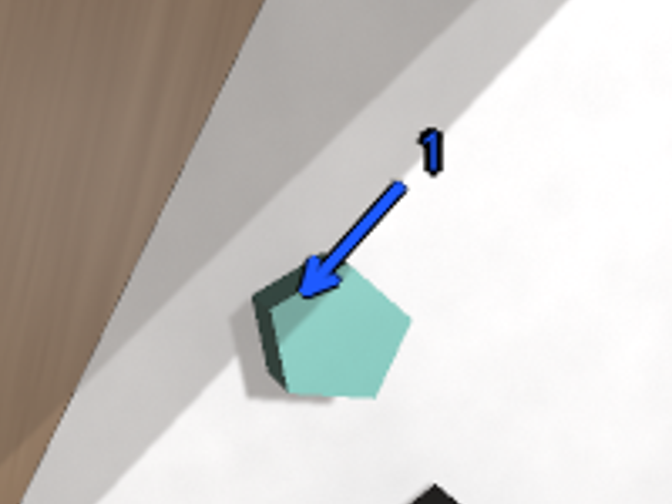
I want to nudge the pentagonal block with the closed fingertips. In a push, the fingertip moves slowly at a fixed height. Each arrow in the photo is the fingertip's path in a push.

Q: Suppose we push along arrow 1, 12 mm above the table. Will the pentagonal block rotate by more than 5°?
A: Yes.
